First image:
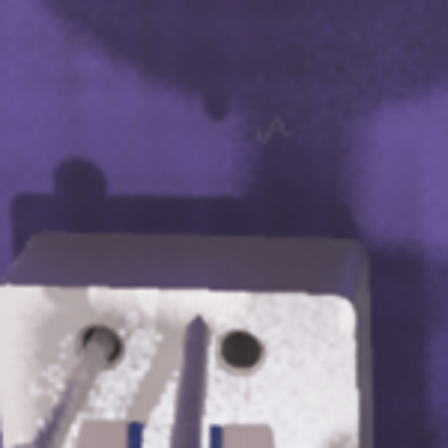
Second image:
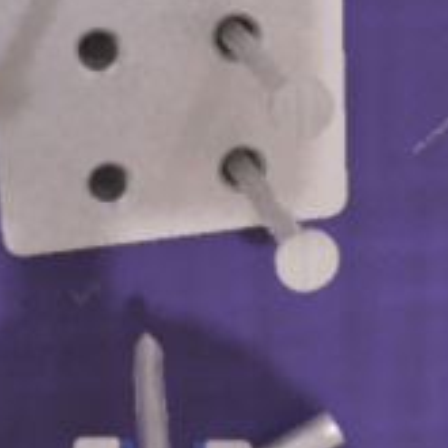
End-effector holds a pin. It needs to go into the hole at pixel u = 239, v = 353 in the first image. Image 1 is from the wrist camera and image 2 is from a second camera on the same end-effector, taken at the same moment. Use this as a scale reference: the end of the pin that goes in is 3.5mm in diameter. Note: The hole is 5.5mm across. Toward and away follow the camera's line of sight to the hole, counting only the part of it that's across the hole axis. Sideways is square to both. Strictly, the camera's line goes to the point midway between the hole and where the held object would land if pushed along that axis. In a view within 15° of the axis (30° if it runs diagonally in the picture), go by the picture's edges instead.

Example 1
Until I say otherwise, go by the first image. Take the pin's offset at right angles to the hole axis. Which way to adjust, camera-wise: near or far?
Far.

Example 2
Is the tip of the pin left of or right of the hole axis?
left

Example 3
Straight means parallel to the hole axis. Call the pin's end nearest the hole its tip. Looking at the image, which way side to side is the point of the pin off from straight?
Left

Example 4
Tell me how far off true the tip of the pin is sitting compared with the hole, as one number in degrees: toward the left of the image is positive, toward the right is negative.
8°

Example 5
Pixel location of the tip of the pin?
(199, 315)

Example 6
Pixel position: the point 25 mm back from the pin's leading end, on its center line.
(188, 418)

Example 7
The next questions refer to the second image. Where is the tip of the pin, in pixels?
(145, 333)

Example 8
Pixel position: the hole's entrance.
(108, 185)

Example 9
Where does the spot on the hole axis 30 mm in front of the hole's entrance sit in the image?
(146, 269)

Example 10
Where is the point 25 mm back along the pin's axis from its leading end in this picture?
(152, 427)

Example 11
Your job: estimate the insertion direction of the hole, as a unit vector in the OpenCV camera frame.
[-0.17, -0.32, 0.93]

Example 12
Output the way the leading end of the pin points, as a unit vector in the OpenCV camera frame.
[-0.03, -0.32, 0.95]

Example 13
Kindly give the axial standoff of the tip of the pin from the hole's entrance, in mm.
18.5 mm

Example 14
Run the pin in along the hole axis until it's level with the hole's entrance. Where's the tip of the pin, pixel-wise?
(123, 278)

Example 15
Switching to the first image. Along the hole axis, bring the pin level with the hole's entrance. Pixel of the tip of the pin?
(226, 254)
